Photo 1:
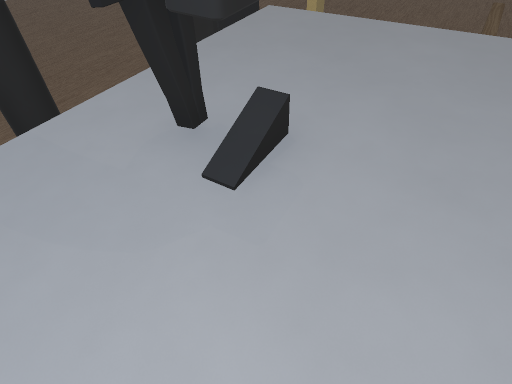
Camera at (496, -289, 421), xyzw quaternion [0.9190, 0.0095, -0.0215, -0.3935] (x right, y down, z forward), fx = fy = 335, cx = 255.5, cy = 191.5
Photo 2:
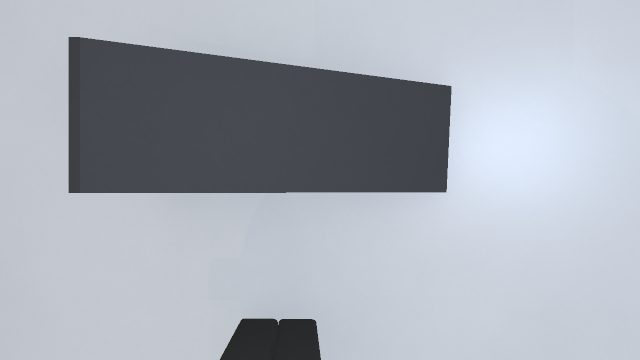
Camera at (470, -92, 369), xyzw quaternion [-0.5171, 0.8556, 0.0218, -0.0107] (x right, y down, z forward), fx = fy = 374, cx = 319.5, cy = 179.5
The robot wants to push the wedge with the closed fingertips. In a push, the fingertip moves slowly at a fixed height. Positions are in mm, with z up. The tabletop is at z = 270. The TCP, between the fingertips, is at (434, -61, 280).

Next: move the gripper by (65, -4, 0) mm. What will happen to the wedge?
It slides, and turns clockwise by about 30° (seen from above).
